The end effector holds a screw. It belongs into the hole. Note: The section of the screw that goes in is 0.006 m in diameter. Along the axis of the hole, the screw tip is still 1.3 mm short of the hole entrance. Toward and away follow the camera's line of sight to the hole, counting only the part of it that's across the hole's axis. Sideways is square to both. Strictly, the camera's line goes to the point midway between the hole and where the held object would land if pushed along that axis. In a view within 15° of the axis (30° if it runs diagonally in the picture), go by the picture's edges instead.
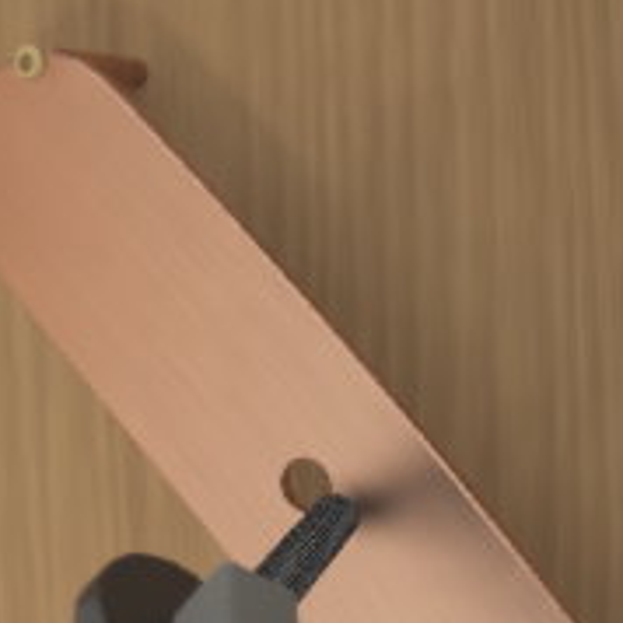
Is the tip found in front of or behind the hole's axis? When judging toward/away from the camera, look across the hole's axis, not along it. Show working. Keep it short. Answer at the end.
Tip at (336,515), hole at (306,485)
Gap along the axis ≈ 1.3 mm
Pushed straight in, it lands at (341,512)
Its miss has a component of 18.5 px toward the viewer
Scale that way ≈ 7.23 px/mm
Offset = 18.5 / 7.23 = 2.6 mm
So: in front

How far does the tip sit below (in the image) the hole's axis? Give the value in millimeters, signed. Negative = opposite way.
4.9

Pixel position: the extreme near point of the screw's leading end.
(356,505)

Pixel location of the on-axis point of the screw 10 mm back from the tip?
(311,545)

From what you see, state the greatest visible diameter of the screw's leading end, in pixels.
48

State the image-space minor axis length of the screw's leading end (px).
43

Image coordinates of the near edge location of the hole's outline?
(328,473)

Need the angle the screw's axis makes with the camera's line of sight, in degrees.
26

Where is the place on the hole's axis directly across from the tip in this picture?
(301,487)
